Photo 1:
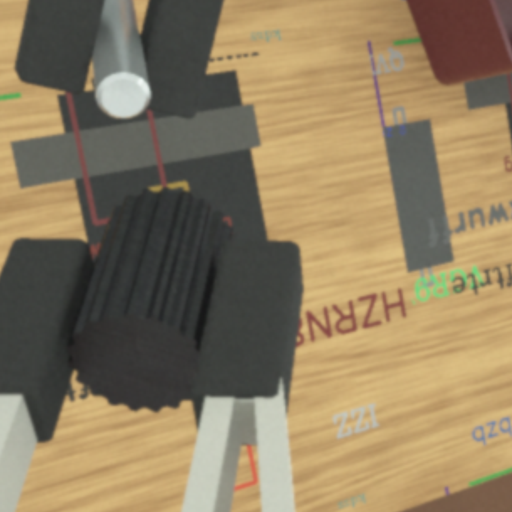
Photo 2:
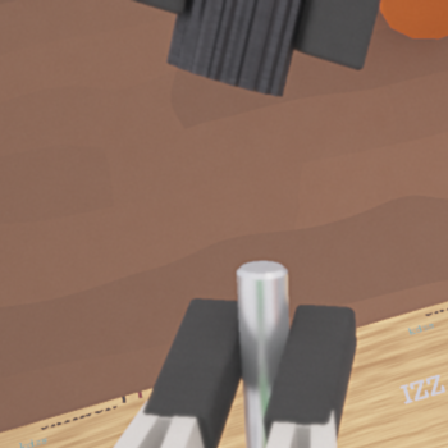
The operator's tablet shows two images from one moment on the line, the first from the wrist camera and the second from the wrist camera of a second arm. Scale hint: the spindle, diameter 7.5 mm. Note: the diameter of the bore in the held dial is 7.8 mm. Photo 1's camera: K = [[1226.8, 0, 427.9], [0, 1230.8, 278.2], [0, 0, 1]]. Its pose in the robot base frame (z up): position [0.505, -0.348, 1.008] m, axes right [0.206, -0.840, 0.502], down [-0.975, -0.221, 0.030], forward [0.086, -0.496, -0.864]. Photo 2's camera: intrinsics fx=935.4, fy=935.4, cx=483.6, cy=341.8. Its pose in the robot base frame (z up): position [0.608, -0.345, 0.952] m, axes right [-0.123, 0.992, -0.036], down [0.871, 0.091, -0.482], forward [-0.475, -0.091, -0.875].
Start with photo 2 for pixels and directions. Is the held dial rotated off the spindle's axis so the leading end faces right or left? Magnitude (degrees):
Left, 16°
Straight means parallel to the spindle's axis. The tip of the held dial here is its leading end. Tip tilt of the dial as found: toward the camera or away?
As found, the tip is tilted 3° toward the camera.
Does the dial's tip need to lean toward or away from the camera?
It needs to lean away from the camera.
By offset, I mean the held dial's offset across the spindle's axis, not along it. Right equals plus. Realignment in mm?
4 mm
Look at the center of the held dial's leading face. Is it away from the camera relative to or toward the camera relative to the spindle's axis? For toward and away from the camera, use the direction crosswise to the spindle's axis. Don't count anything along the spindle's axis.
Away
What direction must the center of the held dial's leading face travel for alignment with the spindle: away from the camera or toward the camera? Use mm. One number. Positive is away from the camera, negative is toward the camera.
-4
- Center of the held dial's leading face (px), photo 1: (171, 237)
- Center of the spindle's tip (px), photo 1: (123, 98)
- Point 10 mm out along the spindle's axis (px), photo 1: (129, 138)
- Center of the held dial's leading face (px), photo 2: (225, 79)
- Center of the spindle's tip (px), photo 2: (262, 267)
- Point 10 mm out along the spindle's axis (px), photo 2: (259, 202)
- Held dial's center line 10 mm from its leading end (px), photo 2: (241, 8)
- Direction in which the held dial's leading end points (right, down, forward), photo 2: [-0.30, 0.92, 0.25]
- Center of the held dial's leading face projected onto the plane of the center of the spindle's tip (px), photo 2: (235, 259)
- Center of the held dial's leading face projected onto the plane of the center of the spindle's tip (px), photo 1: (151, 122)
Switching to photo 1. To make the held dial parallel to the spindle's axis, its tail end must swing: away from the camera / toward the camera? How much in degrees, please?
Toward, 1°
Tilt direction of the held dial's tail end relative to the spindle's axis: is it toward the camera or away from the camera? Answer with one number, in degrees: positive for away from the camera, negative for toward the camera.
+1
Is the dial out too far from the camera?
Yes
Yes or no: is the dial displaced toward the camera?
No
